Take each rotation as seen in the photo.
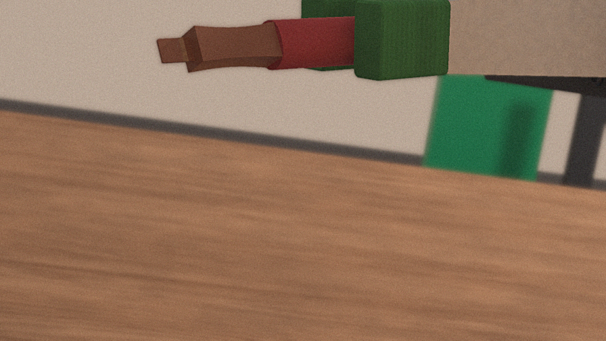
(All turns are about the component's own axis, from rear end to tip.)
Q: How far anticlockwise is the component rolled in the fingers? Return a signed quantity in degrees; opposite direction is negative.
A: 27
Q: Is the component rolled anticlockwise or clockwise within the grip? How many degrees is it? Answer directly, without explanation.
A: Anticlockwise, 27°
